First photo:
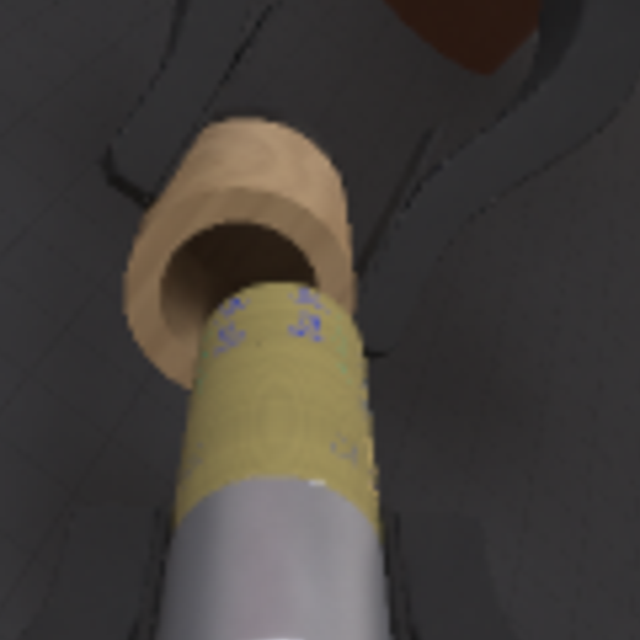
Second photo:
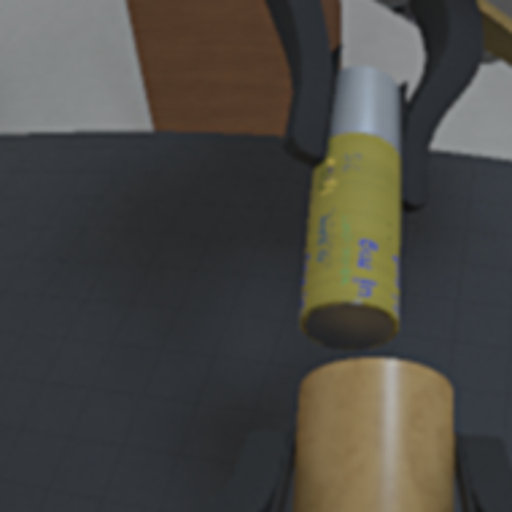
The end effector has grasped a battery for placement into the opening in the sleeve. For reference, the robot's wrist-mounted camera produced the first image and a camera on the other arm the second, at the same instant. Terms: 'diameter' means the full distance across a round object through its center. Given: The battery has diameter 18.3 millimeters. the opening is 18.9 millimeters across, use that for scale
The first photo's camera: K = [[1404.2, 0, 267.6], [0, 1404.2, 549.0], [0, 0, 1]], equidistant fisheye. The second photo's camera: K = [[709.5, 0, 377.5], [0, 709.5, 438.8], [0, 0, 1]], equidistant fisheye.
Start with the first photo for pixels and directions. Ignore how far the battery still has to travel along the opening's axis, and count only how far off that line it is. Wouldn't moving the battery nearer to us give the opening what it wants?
Yes

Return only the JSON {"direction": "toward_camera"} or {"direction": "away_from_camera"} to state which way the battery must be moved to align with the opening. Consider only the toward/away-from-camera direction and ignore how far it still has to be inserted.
{"direction": "toward_camera"}

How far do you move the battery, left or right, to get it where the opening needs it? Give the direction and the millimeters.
5.1 mm left

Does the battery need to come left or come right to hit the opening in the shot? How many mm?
Left, 5.1 mm

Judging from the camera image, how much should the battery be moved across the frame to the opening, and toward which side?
5.1 mm toward the left
